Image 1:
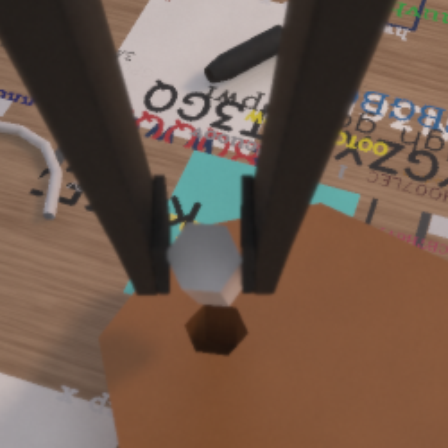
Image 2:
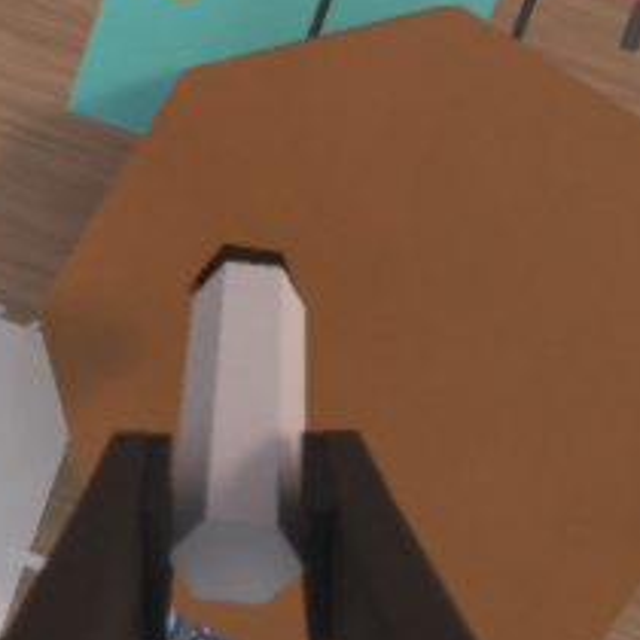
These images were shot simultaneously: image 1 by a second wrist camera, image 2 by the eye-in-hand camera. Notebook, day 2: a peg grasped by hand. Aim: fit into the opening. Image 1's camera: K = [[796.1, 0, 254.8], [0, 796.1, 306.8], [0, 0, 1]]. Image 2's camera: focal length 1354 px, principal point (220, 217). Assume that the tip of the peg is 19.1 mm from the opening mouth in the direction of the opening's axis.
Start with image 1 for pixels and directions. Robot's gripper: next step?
Swing the peg's back end 3° to the right and 28° further from the camera, pivoting on its tip. Twist it 3° clockwise, as seen from its back end. Move the peg 3.1 mm nearer to the camera. Then guide it straight in.
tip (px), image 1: (216, 279)
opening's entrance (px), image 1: (216, 329)
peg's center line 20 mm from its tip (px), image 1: (211, 270)
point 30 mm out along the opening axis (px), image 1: (214, 264)
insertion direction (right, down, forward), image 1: [-0.02, 0.52, 0.85]
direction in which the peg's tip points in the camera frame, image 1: [0.01, 0.06, 1.00]
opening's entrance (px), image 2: (245, 297)
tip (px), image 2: (248, 302)
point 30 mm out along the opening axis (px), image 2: (246, 344)
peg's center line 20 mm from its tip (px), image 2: (243, 408)
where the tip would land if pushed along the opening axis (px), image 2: (247, 276)
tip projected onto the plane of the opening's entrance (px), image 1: (217, 318)
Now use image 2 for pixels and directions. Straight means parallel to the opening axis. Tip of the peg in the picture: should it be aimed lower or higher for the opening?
lower
